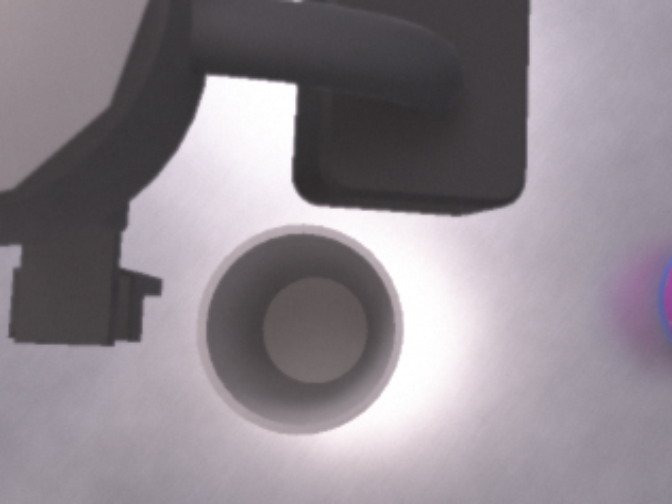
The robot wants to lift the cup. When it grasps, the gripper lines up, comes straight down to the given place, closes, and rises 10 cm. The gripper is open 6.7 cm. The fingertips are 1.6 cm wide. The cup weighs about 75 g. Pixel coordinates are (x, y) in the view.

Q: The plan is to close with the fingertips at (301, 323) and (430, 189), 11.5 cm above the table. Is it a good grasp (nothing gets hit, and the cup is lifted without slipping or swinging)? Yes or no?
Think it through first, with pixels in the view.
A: Way in: clear.
Between the pads: nothing. They close 0.3 cm short of it.
Answer: No
